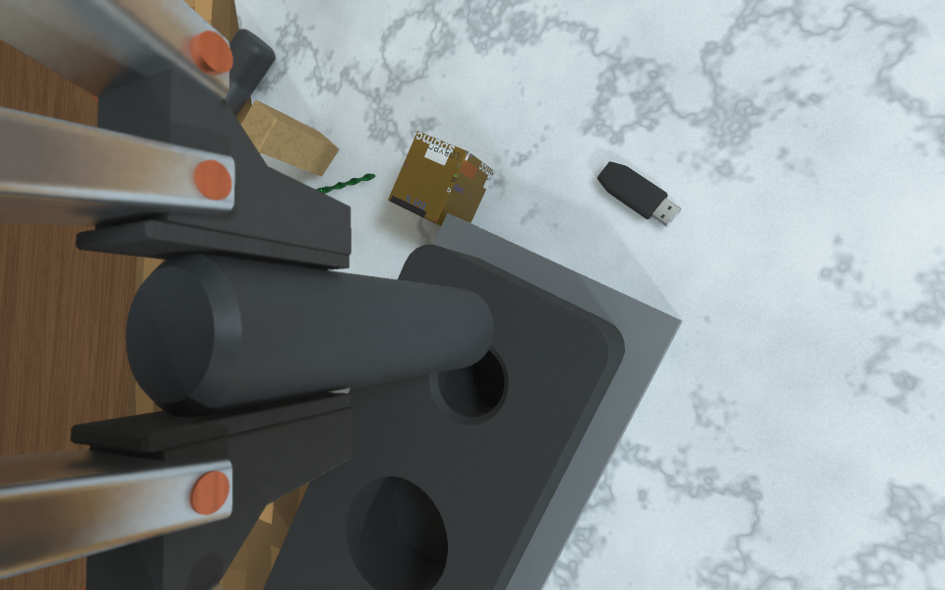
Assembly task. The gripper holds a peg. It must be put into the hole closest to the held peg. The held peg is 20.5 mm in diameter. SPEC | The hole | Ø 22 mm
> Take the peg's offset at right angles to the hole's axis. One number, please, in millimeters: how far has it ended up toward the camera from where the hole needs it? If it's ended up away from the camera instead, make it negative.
+9 mm

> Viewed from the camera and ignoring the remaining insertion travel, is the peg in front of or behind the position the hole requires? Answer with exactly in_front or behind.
in_front

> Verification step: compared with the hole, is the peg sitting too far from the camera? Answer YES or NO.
NO

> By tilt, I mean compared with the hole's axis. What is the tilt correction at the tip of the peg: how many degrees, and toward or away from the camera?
1.5° away from the camera

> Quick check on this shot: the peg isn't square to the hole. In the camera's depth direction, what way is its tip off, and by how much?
Toward the camera, 1.5°

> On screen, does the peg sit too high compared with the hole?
Yes

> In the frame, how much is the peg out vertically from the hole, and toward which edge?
15 mm, toward the top edge
